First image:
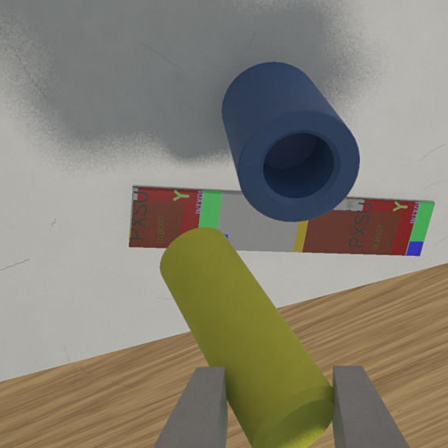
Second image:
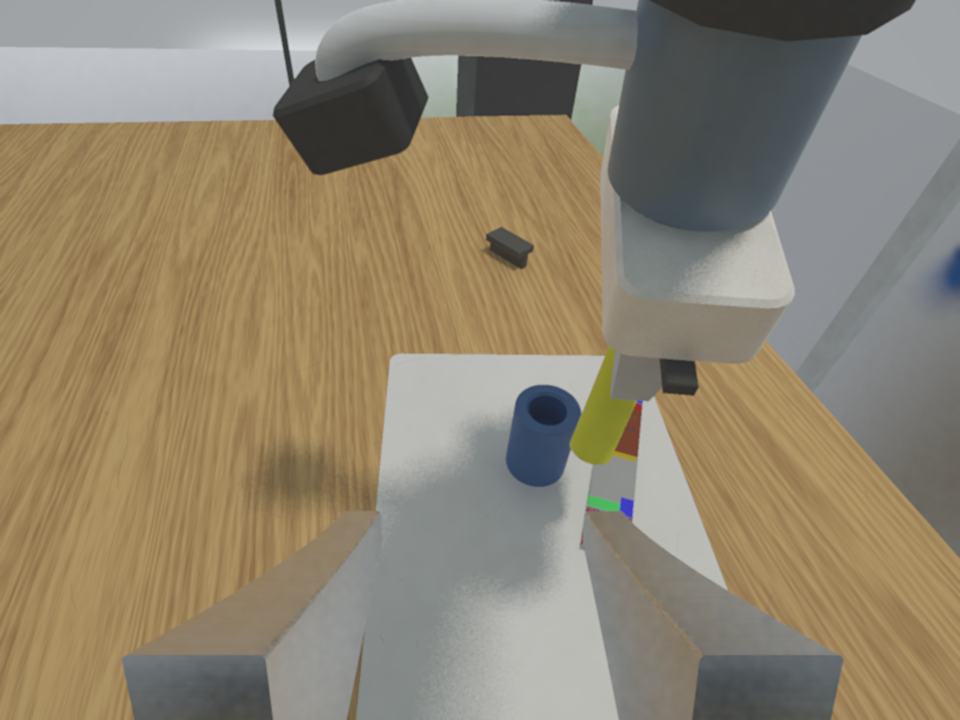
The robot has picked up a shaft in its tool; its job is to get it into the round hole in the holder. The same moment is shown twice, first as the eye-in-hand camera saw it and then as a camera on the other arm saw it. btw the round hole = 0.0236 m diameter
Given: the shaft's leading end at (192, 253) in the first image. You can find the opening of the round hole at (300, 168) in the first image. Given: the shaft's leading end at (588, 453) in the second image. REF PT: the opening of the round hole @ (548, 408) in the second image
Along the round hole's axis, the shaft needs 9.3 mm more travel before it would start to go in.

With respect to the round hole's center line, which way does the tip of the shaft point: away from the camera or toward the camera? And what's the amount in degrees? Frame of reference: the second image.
21° toward
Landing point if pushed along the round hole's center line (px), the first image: (191, 237)
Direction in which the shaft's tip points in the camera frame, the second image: [-0.25, 0.87, 0.43]
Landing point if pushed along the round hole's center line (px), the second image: (585, 463)
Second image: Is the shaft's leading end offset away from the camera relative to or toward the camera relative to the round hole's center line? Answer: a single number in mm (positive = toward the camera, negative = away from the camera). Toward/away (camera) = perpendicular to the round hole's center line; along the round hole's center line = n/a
+30.7
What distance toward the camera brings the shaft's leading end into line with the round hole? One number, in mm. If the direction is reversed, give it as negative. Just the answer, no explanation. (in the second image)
-30.7
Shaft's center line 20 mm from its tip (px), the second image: (601, 423)
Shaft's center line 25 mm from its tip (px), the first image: (226, 308)
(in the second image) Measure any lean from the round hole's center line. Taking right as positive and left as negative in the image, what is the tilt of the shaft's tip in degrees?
-4°
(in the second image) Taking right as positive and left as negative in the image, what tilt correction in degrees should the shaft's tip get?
4°
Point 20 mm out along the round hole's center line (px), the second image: (553, 385)
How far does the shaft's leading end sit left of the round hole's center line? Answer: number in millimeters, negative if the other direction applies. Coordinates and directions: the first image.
+39.7
